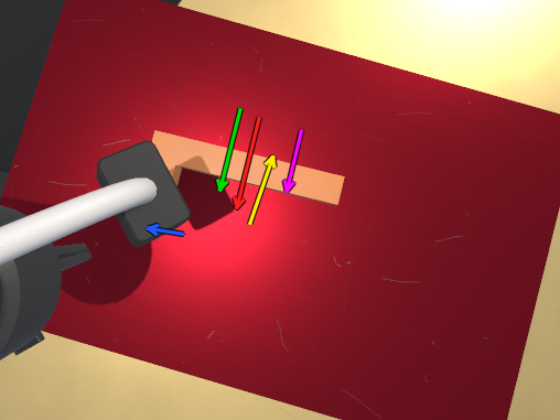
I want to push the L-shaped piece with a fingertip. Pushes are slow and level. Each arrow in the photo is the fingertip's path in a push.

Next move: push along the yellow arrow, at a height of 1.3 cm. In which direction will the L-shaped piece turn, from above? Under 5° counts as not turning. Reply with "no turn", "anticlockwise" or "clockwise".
anticlockwise

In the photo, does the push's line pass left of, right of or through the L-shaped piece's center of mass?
Right of it

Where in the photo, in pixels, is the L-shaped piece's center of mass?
(223, 175)

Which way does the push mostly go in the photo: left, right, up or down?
up

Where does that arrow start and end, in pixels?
From (249, 223) to (273, 156)
